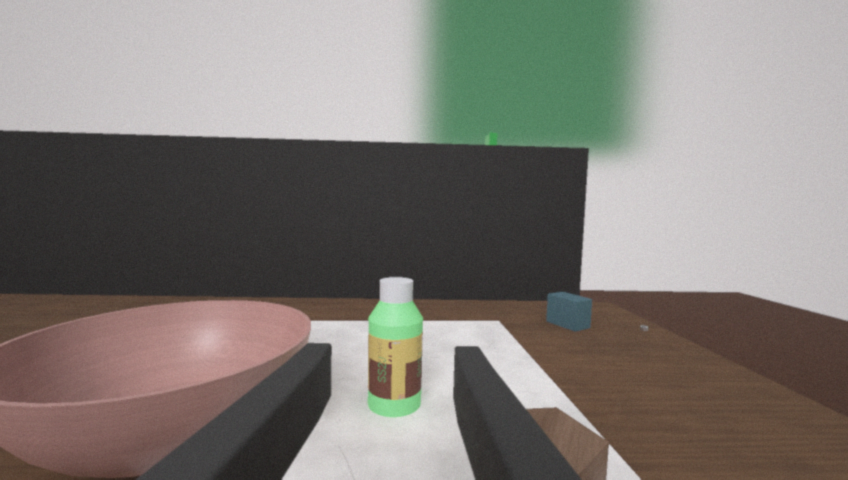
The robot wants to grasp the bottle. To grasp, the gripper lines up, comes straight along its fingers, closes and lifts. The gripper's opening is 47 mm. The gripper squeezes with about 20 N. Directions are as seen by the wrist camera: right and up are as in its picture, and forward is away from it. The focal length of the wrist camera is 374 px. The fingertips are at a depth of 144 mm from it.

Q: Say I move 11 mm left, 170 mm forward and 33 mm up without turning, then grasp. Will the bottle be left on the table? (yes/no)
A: yes

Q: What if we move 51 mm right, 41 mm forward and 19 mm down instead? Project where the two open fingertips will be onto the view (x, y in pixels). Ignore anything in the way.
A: (455, 380) and (550, 382)
